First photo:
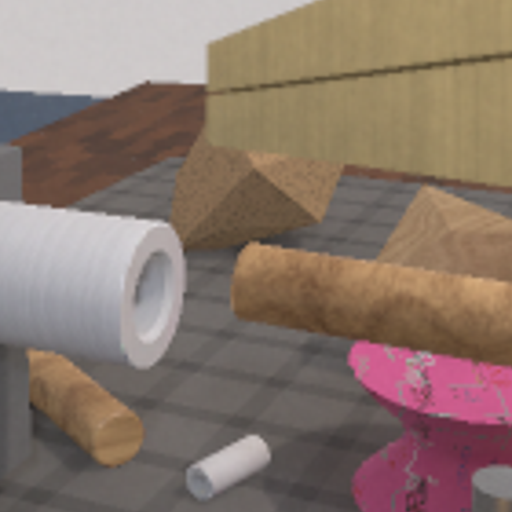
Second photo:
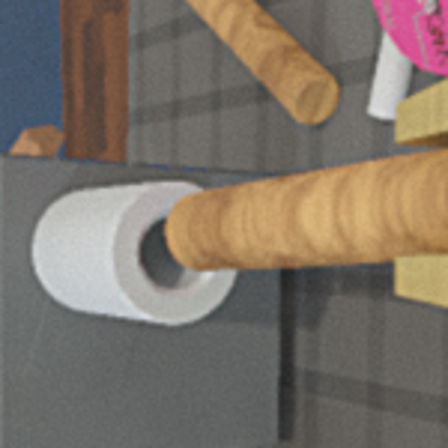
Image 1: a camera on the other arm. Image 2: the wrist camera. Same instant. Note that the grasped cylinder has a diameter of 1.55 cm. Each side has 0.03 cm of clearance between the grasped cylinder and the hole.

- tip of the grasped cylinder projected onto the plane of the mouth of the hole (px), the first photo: [163, 269]
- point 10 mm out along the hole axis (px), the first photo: [199, 303]
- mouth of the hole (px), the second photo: [178, 252]
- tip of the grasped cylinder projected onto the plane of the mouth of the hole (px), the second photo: [158, 232]
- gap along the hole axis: 17 mm
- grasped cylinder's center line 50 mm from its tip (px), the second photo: [367, 213]
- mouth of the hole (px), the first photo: [154, 296]
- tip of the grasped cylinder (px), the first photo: [242, 280]
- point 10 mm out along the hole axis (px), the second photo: [201, 253]
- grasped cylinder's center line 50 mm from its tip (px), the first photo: [496, 323]
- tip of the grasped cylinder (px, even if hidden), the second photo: [199, 232]

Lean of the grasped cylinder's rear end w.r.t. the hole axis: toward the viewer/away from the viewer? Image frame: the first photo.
away

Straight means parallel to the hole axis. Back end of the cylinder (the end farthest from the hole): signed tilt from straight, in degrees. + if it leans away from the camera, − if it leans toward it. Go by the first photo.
4°
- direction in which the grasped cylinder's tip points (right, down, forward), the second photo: [-0.67, 0.03, 0.74]

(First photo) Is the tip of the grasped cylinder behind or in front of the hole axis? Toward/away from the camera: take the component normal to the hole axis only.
behind

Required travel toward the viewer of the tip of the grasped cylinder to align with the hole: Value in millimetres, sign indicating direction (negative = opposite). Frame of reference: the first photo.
2
